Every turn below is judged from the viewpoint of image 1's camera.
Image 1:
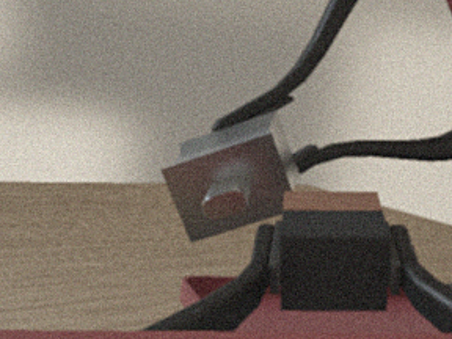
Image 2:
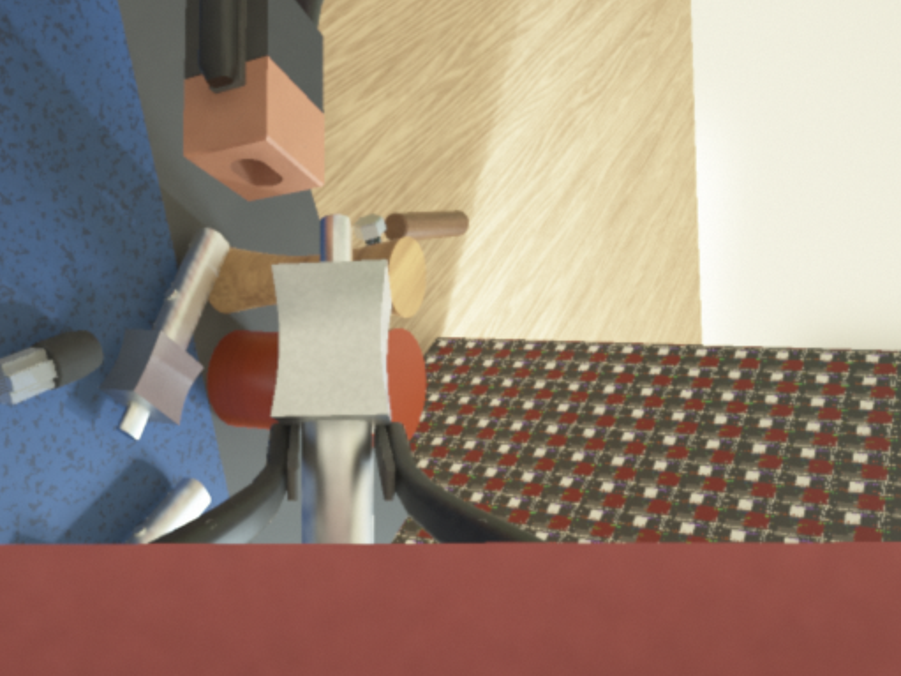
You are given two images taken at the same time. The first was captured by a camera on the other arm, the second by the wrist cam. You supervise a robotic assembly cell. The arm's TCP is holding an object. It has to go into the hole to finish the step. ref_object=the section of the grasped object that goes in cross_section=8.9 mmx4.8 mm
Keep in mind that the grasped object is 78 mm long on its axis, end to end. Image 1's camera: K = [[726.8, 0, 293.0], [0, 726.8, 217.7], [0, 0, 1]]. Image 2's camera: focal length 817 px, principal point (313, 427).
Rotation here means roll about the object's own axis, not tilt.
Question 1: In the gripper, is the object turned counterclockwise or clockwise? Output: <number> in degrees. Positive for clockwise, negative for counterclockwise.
7
